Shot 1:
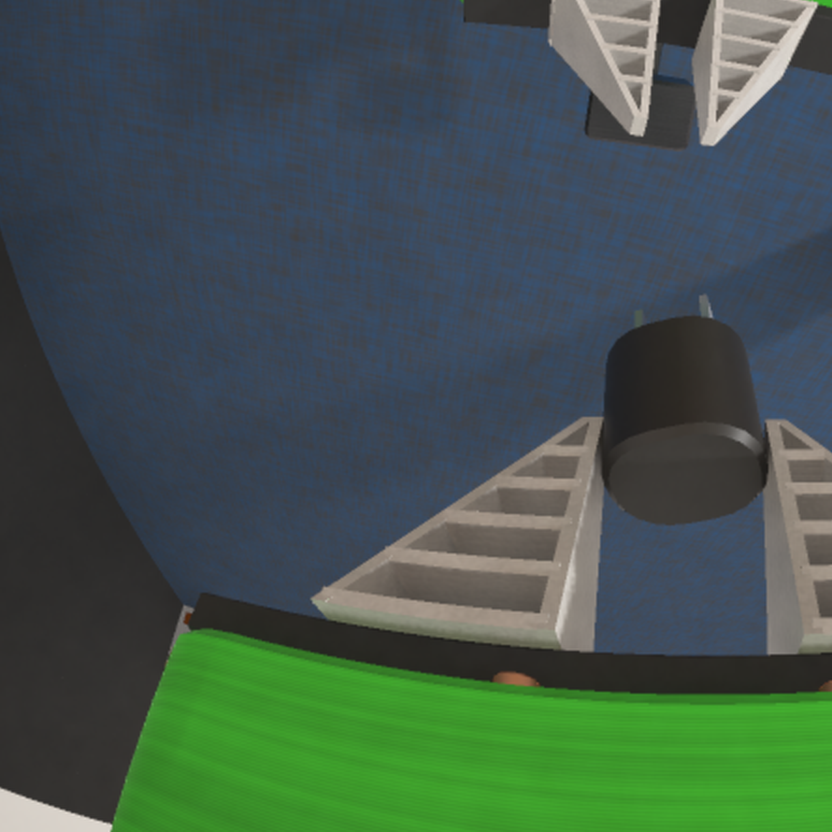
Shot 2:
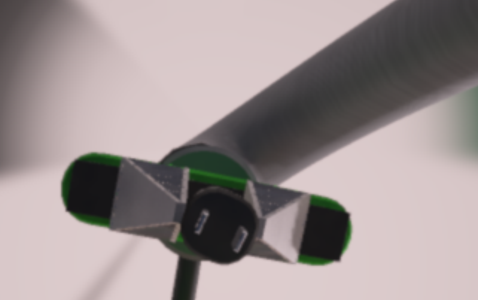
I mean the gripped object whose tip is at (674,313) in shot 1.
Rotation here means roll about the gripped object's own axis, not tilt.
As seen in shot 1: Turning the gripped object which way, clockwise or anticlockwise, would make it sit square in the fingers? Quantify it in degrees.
clockwise, 14°
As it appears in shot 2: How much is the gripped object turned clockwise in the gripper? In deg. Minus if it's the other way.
14
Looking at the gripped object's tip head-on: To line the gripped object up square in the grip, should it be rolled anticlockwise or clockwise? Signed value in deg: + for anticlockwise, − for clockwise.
14
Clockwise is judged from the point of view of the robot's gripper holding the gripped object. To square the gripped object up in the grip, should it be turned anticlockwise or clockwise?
clockwise
